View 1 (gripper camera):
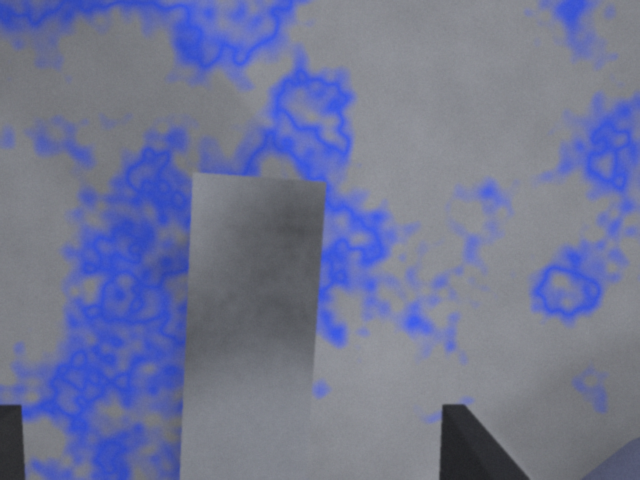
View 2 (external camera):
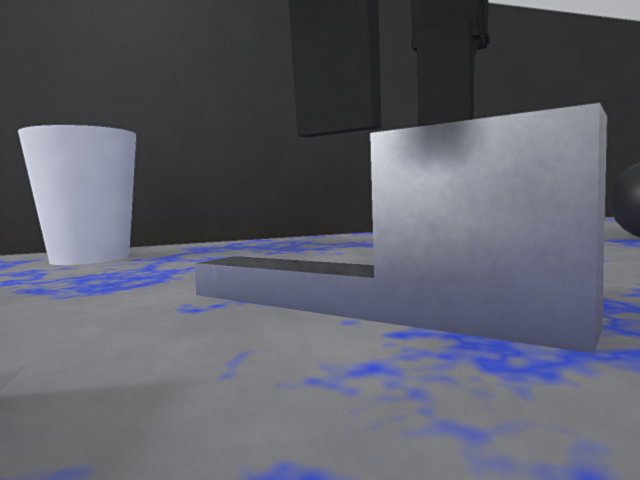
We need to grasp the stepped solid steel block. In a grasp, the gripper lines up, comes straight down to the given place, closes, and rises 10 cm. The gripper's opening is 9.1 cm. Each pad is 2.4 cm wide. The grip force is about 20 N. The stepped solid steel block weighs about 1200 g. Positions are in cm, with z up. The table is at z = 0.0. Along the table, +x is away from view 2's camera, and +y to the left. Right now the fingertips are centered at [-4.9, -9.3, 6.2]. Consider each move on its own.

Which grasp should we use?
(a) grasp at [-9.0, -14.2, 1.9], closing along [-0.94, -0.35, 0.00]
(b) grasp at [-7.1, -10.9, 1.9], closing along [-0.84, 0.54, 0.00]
(b)
